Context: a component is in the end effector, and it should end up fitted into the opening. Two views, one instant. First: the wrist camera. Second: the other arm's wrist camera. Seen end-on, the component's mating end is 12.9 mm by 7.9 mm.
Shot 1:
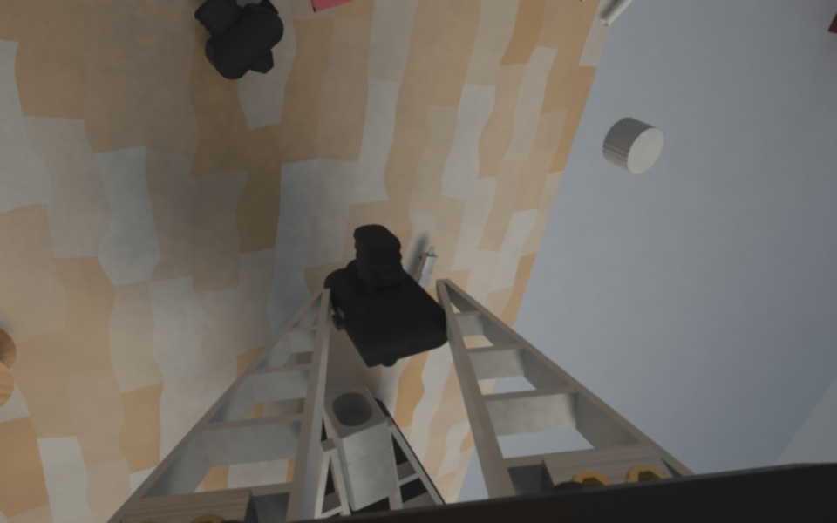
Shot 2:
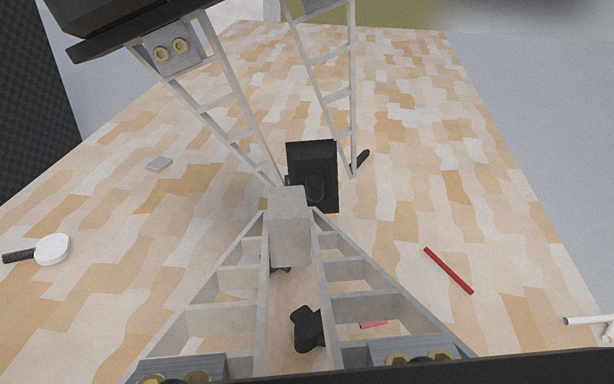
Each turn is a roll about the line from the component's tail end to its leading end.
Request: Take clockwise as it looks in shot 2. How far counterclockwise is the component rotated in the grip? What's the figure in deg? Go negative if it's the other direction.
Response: -18
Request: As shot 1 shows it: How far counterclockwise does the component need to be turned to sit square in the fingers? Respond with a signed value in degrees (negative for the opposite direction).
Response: -18
